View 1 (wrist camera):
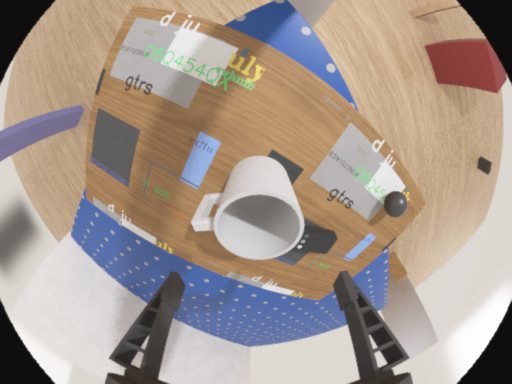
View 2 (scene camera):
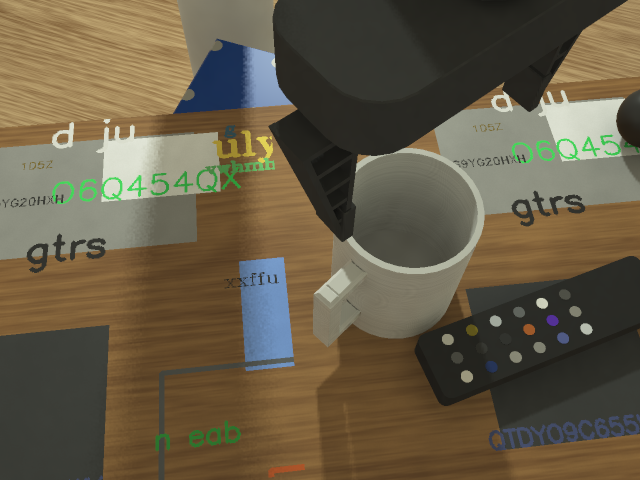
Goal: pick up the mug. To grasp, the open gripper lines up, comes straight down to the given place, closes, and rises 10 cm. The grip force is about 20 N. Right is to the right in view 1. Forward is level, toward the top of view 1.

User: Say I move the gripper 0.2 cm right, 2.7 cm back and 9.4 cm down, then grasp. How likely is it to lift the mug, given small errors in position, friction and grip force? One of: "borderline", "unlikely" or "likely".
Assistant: borderline

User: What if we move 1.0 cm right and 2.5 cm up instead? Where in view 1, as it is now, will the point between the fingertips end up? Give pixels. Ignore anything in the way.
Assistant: [275, 318]

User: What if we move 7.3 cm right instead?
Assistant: [356, 275]
